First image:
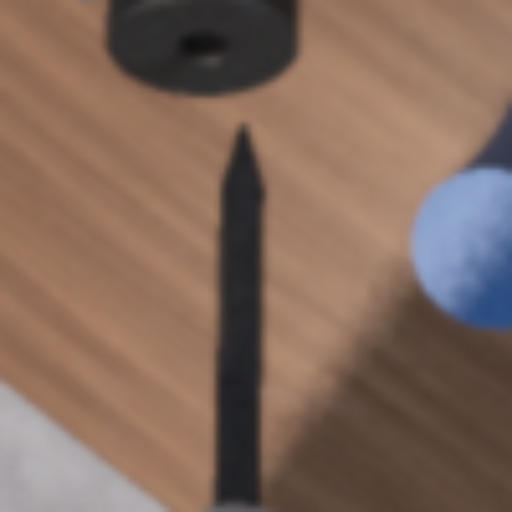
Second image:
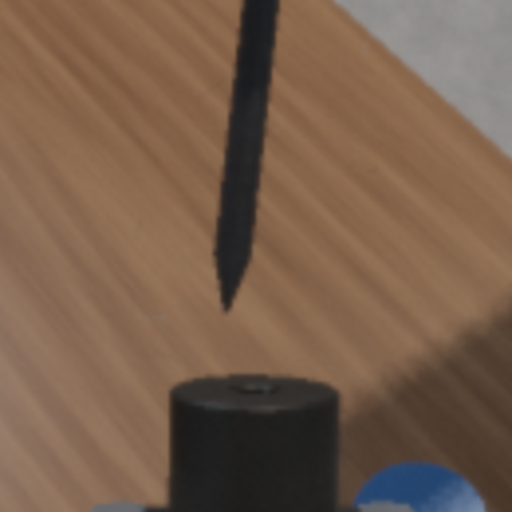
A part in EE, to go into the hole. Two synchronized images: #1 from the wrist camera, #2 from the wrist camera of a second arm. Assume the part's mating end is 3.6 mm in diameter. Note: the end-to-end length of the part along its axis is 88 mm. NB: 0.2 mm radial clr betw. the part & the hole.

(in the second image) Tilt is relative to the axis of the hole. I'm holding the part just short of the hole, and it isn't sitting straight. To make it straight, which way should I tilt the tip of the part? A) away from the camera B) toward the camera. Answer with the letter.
A

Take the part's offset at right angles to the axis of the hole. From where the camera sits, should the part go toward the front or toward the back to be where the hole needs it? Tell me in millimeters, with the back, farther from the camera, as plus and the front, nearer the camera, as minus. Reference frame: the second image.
-1.7 mm

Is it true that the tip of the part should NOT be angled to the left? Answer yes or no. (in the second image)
yes

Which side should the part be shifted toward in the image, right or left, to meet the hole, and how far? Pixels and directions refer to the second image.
Right, 2.9 mm

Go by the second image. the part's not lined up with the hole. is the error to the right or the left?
to the left

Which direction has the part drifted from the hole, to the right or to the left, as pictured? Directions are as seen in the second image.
It has drifted to the left.
